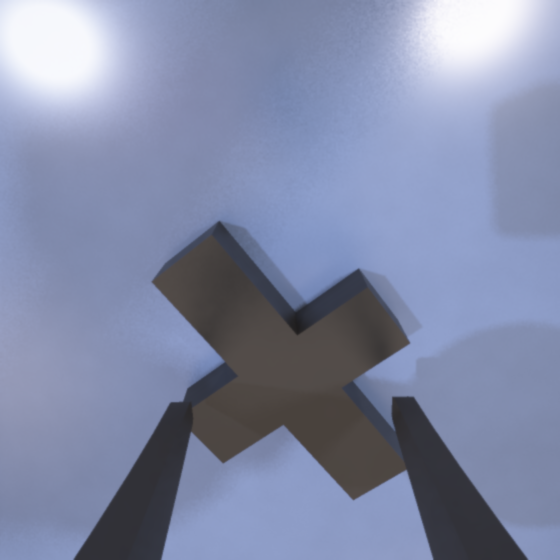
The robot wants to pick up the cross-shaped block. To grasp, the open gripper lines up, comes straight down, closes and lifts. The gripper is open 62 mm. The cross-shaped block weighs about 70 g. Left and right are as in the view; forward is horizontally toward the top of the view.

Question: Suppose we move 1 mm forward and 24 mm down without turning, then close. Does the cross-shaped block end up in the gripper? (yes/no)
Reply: yes

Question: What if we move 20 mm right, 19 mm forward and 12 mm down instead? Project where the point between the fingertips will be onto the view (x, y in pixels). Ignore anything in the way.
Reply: (355, 335)
